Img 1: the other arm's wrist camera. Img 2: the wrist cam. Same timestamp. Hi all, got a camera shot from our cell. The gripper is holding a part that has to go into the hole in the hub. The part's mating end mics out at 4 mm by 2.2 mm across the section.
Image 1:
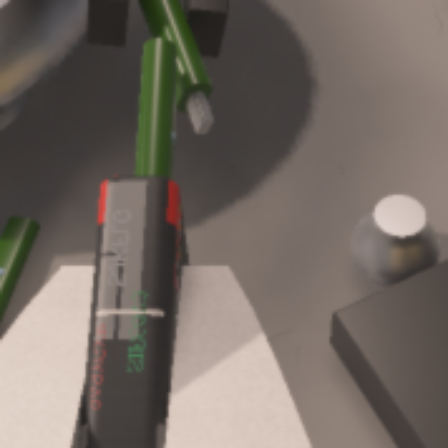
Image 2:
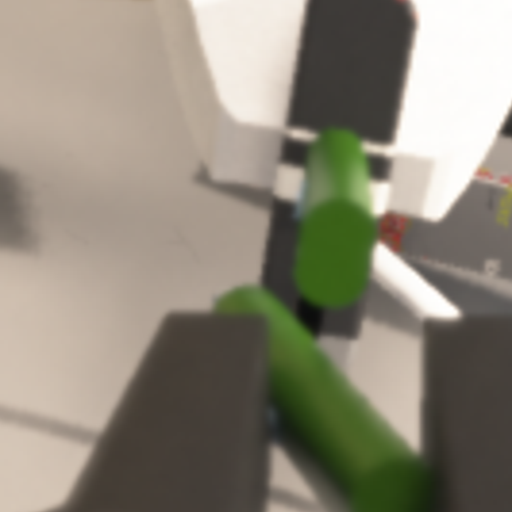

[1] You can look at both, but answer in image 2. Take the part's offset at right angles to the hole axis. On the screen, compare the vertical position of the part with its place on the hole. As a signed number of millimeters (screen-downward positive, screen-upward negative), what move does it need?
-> +8 mm
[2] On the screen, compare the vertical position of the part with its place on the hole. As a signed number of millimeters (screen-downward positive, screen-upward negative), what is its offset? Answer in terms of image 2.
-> -8 mm
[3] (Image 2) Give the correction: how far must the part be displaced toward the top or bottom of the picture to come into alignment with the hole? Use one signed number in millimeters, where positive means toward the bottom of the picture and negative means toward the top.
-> +8 mm
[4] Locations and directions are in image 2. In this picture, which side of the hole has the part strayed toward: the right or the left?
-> It has strayed toward the left.
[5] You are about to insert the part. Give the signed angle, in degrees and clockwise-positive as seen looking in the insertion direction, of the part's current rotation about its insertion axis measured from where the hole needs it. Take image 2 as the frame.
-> -23.6°
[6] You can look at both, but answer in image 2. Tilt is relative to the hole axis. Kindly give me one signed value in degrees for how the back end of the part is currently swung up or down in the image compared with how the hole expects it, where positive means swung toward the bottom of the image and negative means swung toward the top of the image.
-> +3.8°
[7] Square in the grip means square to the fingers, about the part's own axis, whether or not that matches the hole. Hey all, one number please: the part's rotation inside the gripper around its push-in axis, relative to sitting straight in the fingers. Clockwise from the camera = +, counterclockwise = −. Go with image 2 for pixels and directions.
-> -13.3°
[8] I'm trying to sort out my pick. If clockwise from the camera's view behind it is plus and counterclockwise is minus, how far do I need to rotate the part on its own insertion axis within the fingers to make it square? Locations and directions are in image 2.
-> 13.3°
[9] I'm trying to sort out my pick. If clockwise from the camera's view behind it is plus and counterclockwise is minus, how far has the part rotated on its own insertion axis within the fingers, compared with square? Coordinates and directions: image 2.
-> -13.3°
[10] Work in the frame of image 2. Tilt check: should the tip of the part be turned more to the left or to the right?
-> right
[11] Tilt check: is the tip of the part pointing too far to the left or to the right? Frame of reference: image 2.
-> left
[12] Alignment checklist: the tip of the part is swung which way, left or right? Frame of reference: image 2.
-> left
